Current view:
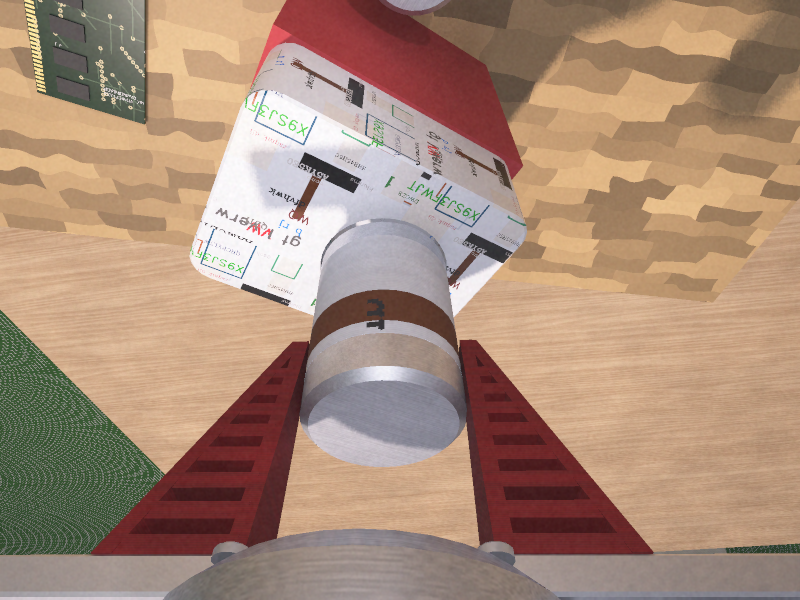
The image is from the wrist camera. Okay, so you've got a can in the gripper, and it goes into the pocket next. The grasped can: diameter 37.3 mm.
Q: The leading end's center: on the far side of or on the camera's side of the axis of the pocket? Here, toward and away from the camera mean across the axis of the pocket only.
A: Camera's side

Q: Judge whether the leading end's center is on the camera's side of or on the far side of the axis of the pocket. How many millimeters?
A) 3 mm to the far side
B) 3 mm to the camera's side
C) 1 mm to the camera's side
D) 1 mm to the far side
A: B

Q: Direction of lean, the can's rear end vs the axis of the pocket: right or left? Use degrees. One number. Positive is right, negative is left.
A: 1

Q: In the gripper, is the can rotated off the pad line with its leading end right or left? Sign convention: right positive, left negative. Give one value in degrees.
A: -2

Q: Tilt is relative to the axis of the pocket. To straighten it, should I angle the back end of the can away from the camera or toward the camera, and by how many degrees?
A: Away from the camera, 2 degrees

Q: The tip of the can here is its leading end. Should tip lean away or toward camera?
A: toward
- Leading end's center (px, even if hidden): (383, 270)
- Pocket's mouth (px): (383, 270)
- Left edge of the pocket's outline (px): (320, 269)
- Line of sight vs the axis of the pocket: 41°
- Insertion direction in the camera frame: [-0.01, -0.70, 0.71]
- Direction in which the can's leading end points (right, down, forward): [-0.03, -0.67, 0.74]
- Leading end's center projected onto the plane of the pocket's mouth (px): (383, 262)
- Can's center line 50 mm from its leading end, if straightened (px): (380, 412)
